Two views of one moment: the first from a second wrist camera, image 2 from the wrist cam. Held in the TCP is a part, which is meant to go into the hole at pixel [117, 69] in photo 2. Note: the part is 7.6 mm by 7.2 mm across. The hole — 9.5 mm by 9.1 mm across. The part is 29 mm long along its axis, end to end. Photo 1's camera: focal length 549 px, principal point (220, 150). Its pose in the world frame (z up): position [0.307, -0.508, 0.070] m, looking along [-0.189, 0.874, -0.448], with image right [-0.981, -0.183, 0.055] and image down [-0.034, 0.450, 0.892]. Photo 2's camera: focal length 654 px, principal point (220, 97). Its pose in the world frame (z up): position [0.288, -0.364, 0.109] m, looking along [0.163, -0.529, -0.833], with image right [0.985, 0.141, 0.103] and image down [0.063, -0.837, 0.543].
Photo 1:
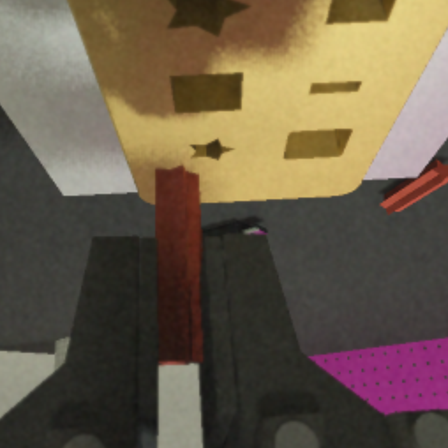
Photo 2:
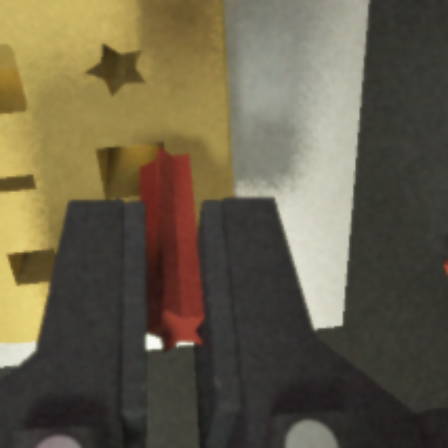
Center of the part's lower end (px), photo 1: (174, 174)
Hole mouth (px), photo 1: (210, 150)
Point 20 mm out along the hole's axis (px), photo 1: (215, 251)
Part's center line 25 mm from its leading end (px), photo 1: (178, 331)
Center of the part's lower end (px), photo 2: (167, 166)
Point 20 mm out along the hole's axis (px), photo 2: (113, 149)
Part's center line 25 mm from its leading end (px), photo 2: (173, 300)
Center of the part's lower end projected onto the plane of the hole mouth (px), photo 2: (165, 127)
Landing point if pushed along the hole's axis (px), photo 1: (173, 122)
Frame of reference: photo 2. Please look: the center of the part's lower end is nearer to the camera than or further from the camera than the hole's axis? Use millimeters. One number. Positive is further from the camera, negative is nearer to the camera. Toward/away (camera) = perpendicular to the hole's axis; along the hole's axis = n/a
11
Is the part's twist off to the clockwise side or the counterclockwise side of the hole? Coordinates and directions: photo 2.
clockwise
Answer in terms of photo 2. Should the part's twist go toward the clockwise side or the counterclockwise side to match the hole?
counterclockwise
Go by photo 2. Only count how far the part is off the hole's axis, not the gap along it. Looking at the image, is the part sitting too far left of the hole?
No
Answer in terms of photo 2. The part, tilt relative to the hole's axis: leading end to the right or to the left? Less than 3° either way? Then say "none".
none
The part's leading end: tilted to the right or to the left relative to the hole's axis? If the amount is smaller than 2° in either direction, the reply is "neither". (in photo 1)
neither
